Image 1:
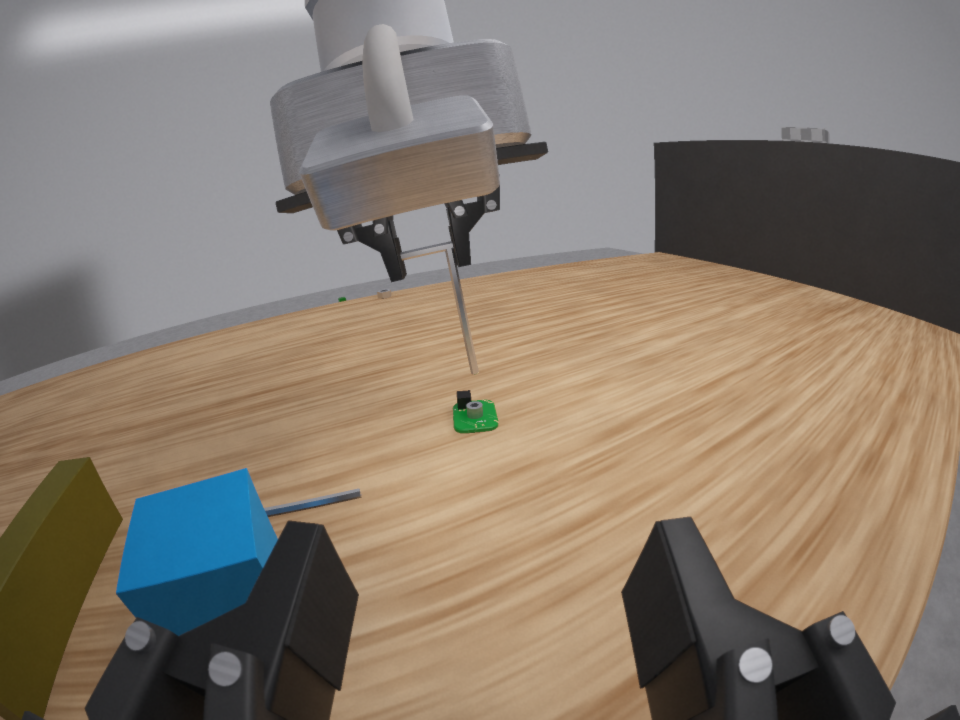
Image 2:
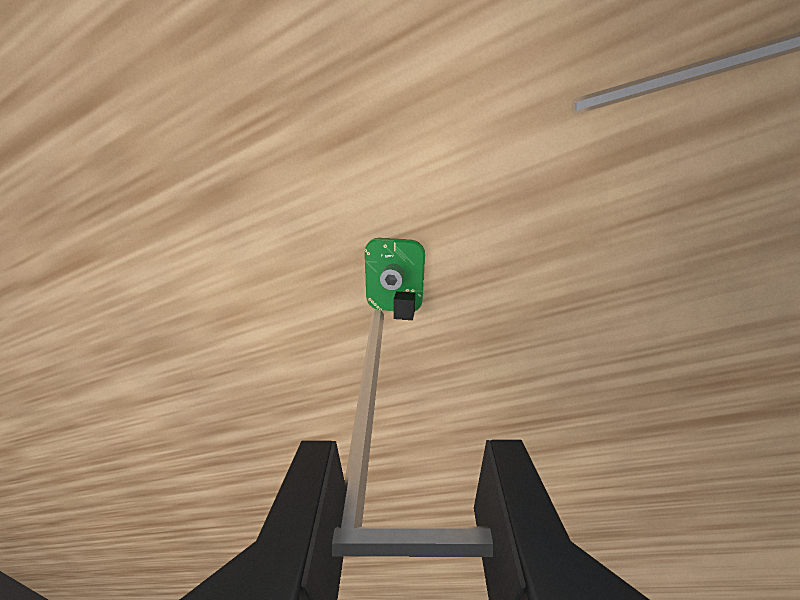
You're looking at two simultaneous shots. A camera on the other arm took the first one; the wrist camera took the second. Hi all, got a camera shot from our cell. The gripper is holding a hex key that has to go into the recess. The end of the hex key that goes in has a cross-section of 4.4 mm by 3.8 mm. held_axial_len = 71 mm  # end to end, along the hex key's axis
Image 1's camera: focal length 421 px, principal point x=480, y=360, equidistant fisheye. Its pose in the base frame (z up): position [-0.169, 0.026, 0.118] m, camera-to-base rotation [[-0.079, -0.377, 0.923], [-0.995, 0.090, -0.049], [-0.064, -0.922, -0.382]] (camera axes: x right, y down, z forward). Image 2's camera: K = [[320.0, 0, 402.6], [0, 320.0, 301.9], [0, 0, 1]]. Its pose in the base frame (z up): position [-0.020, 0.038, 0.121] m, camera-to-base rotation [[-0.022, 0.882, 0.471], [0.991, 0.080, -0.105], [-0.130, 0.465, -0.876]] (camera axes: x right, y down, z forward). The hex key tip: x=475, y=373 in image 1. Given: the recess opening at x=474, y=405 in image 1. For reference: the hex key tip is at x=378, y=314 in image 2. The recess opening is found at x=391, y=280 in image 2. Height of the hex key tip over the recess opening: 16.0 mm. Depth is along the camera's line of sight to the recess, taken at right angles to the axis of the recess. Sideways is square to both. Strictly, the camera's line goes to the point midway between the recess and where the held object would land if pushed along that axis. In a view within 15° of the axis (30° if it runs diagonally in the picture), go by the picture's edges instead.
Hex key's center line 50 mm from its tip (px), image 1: x=456, y=282
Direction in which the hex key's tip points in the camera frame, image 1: [0.19, 0.93, 0.32]
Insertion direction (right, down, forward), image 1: [0.06, 0.92, 0.38]
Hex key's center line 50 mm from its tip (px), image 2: x=361, y=441
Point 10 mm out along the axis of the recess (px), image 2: x=386, y=291
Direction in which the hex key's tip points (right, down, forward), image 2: [0.01, -0.53, 0.85]
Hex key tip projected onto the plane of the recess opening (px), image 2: x=386, y=294
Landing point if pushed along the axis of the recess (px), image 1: x=477, y=399

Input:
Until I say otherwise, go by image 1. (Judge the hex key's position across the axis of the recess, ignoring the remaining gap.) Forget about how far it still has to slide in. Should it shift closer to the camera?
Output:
Yes

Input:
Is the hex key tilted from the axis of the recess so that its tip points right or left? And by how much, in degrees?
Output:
Right, 7°

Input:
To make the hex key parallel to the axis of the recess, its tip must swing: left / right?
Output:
Left

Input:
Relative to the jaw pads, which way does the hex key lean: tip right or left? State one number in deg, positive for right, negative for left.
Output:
0

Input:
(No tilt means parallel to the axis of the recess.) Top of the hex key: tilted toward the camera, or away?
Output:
Away

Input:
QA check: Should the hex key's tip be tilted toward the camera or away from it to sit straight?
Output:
The tip should be tilted 4° away from the camera.
